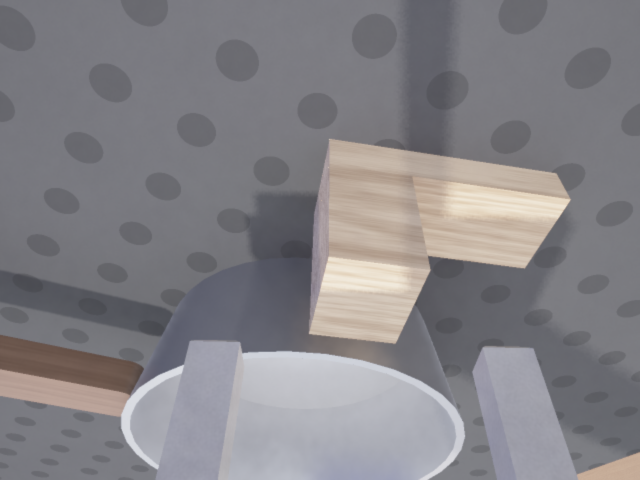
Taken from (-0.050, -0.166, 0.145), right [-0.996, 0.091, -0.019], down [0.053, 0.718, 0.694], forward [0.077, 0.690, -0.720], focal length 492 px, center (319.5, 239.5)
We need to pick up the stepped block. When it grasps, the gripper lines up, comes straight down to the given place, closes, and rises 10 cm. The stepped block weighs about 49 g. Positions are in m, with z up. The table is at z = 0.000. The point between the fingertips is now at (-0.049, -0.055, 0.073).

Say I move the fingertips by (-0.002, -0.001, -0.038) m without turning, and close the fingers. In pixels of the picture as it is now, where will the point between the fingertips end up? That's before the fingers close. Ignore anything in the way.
(361, 248)

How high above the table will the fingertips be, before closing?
0.035 m

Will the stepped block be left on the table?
No.

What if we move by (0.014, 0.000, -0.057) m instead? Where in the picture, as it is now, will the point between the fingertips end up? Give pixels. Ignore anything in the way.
(313, 212)

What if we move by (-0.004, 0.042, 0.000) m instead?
(375, 426)

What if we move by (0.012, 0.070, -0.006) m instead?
(333, 445)

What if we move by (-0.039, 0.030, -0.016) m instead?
(483, 357)

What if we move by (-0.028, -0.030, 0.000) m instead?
(485, 271)

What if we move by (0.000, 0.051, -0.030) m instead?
(361, 360)

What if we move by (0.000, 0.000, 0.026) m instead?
(363, 451)

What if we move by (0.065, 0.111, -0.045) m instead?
(231, 404)
